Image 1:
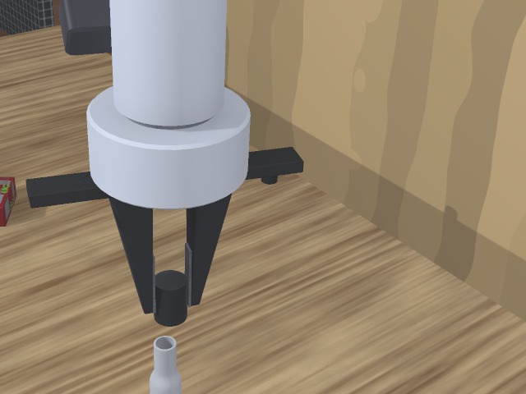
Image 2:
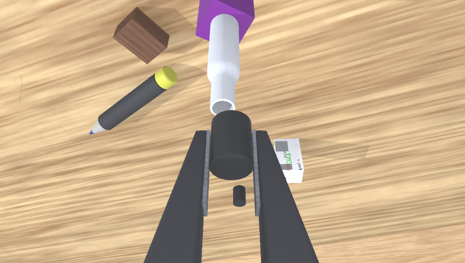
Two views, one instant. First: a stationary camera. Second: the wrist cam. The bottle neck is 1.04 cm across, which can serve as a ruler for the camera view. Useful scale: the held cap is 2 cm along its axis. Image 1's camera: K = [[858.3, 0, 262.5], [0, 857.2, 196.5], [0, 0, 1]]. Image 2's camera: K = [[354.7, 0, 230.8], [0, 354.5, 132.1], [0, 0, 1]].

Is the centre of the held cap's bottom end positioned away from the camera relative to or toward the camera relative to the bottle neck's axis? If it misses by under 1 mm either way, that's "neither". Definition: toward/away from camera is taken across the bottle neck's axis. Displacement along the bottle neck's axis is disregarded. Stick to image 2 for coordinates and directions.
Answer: Toward

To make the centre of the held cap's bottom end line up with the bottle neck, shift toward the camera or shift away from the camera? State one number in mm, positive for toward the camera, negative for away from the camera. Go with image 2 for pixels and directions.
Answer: -3.5

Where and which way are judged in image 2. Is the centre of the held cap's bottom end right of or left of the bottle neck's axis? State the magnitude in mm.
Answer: 3.5 mm right
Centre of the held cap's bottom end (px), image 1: (170, 316)
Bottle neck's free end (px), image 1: (165, 343)
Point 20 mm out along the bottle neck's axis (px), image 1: (164, 308)
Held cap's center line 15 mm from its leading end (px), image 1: (170, 289)
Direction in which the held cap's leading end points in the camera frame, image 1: [-0.04, 0.86, 0.51]
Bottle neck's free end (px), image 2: (222, 108)
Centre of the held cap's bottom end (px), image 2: (231, 124)
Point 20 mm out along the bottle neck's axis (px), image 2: (221, 146)
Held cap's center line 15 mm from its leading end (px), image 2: (231, 154)
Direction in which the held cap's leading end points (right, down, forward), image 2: [0.00, -0.73, 0.68]
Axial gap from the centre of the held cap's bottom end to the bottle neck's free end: 12.0 mm
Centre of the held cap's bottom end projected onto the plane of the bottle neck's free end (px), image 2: (231, 102)
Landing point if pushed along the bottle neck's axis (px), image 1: (170, 336)
